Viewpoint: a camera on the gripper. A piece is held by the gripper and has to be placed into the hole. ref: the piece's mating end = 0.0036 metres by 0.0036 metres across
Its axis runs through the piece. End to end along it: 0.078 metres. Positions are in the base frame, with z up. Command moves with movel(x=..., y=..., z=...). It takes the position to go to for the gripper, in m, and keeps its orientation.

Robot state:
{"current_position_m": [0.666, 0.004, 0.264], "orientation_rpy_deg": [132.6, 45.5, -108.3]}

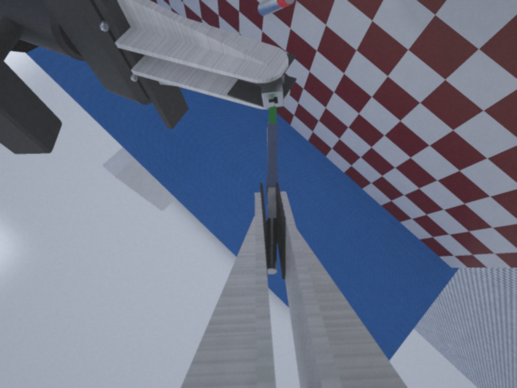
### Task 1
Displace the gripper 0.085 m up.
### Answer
movel(x=0.666, y=0.004, z=0.349)
